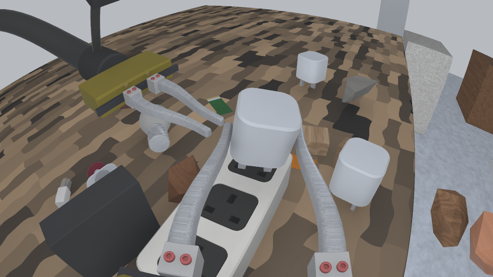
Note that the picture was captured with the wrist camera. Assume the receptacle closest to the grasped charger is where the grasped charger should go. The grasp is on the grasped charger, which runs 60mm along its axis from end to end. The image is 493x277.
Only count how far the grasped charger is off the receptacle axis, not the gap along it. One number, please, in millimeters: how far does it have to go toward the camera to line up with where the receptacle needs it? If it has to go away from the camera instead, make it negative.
-6.7 mm

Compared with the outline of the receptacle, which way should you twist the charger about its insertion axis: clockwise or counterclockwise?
Twist it clockwise.

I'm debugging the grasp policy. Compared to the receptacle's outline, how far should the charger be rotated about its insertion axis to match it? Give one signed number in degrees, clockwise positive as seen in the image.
25°

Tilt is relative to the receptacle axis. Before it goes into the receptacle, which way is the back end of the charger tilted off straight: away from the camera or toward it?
The back end is tilted 6° toward the camera.

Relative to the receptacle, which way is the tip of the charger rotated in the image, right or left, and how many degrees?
Left, 10 degrees

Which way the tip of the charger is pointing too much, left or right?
It points too much to the left.

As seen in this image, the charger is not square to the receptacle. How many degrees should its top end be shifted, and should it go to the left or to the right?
10 degrees, to the left
